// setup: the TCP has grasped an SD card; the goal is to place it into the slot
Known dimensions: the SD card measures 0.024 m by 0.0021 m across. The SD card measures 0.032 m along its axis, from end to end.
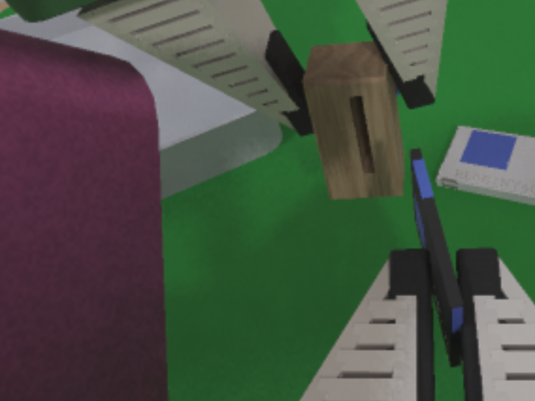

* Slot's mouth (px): (362, 136)
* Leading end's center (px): (417, 184)
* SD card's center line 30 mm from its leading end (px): (453, 327)
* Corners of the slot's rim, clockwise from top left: (348, 96), (361, 95), (375, 173), (363, 173)
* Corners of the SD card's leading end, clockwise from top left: (409, 148), (420, 147), (423, 216), (414, 218)
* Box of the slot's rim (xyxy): [348, 95, 375, 173]
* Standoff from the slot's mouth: 24.0 mm
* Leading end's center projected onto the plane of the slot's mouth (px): (416, 112)
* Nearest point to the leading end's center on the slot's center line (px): (354, 209)
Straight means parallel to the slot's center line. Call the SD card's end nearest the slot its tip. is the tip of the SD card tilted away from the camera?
no
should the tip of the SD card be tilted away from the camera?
yes
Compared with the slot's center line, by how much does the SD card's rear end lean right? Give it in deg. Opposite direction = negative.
12
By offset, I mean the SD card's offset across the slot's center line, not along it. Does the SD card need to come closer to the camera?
No.
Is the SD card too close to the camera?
Yes.
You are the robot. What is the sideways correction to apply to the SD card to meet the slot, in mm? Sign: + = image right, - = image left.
-12.8 mm
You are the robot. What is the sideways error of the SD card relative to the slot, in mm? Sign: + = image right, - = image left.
+12.8 mm
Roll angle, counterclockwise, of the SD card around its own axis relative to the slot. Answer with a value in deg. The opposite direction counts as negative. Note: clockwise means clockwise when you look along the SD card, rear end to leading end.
-2
